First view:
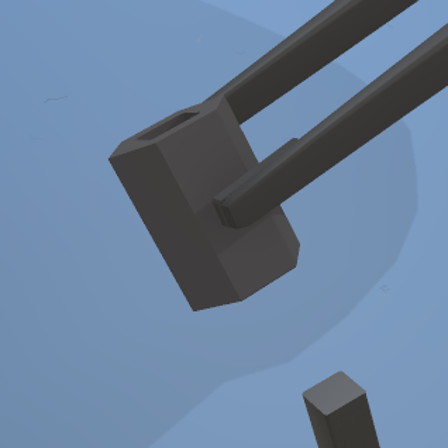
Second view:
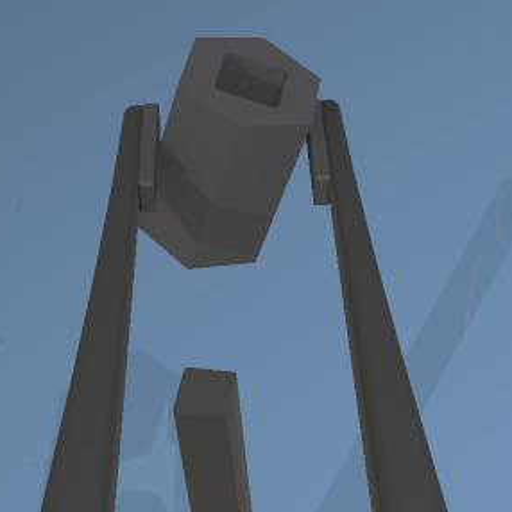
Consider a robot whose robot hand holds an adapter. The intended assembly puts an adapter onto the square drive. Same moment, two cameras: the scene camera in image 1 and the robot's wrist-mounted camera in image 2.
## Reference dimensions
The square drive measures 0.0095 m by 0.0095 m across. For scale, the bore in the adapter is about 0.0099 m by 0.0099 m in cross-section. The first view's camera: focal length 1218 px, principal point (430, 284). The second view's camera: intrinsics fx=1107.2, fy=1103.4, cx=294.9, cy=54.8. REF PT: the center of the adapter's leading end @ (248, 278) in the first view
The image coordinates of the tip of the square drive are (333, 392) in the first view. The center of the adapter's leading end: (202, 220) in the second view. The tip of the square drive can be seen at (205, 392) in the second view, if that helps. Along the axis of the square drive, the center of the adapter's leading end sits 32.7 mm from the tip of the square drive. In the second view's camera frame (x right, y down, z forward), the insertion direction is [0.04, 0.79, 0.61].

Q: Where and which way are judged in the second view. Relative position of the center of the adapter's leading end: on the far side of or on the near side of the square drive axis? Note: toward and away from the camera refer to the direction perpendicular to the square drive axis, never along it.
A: far side
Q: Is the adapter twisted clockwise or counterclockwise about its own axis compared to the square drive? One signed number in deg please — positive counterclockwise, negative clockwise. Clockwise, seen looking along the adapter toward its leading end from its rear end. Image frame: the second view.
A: 1
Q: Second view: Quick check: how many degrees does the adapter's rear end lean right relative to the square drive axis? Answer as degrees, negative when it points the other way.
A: 19
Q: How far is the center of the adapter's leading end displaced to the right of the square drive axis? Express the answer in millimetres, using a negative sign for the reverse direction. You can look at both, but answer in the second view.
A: 3.3
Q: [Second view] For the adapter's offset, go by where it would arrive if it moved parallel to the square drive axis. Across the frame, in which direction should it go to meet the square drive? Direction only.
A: left
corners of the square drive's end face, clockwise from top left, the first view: (300, 393), (340, 370), (366, 391), (325, 415)
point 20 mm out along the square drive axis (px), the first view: (310, 311)
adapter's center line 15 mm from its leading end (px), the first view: (208, 203)
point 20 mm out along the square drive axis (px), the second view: (194, 317)
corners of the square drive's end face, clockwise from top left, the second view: (184, 366), (237, 372), (226, 418), (171, 412)
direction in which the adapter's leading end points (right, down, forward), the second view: [-0.29, 0.78, 0.56]
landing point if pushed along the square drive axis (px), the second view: (218, 347)
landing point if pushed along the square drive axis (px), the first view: (291, 415)
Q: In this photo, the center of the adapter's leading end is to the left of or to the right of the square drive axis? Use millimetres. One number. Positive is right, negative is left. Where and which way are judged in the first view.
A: -9.0
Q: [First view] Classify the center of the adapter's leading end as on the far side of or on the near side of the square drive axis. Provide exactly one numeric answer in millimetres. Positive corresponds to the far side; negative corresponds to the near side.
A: -3.1
